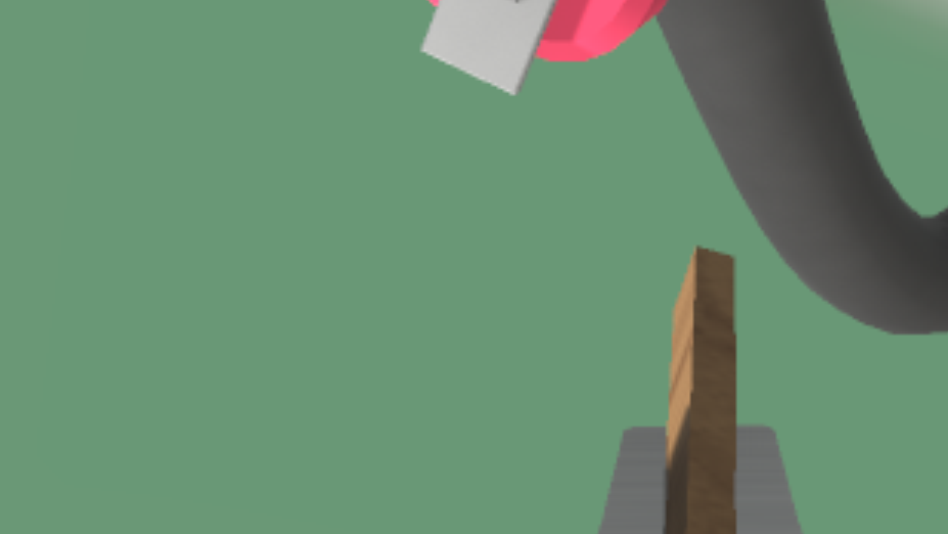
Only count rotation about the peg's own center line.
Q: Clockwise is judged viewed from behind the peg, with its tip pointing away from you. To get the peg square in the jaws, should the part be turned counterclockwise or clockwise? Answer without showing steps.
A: Counterclockwise
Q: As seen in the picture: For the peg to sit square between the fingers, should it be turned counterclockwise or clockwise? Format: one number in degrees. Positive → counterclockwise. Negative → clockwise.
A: 17.4
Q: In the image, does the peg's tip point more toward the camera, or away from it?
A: Away
